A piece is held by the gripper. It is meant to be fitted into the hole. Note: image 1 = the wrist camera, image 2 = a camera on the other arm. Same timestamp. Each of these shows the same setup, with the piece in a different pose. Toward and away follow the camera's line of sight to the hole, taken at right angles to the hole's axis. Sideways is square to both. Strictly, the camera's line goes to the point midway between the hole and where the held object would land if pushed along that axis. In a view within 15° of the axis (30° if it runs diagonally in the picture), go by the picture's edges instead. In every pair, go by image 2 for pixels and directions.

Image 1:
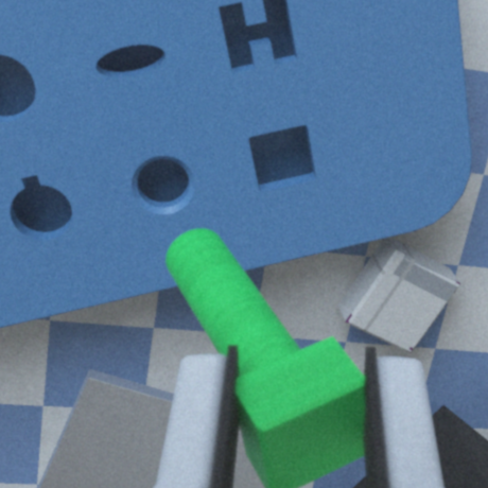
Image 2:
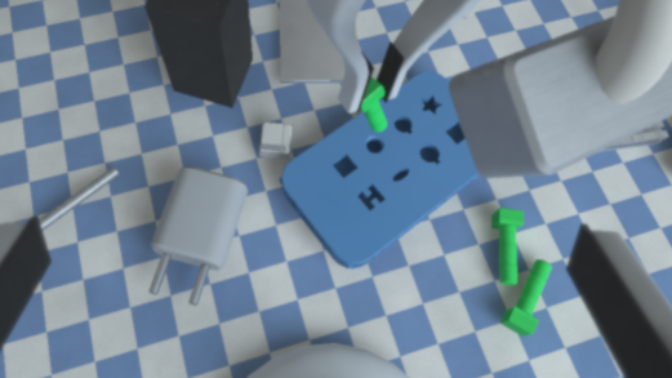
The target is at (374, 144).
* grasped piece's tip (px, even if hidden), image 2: (378, 125)
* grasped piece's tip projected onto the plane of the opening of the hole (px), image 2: (370, 149)
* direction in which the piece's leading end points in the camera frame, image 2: [0.30, 0.41, 0.86]

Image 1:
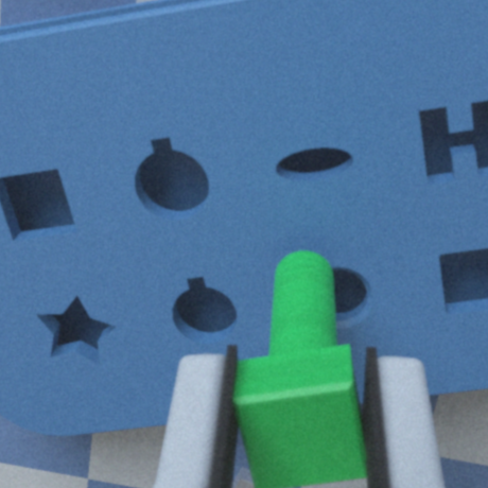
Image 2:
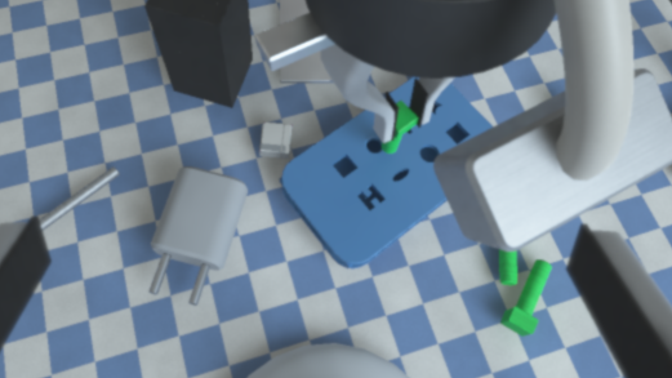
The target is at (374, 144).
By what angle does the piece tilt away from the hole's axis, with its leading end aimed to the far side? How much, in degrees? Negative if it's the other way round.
2
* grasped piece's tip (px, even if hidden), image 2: (389, 147)
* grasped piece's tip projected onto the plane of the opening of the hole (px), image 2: (387, 149)
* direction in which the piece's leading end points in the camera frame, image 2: [0.00, 0.40, 0.92]

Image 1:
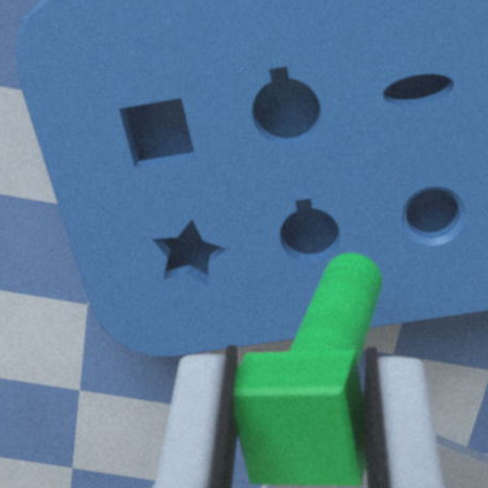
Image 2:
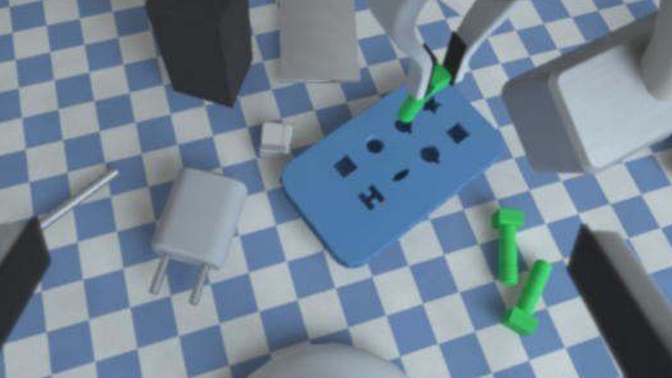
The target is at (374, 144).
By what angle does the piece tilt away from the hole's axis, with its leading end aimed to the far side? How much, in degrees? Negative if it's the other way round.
-10
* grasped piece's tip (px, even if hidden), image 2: (403, 116)
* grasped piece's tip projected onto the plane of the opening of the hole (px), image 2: (396, 133)
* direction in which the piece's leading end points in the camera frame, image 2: [-0.23, 0.49, 0.84]

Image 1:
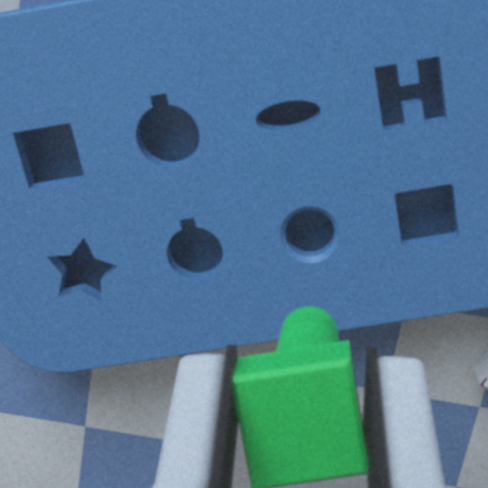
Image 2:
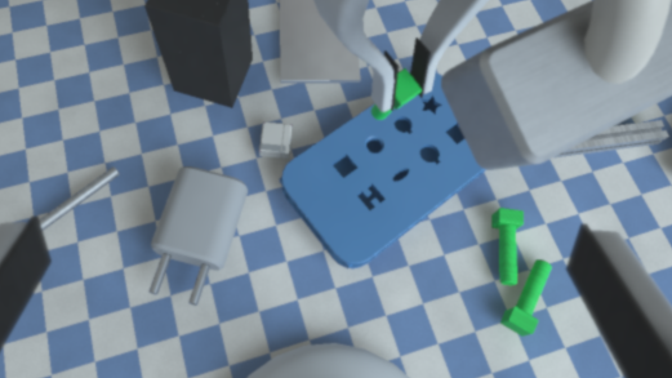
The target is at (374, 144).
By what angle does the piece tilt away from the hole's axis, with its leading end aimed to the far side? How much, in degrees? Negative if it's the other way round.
7
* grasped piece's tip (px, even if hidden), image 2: (378, 112)
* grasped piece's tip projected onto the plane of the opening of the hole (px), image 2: (370, 137)
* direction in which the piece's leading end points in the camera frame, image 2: [-0.16, 0.25, 0.95]
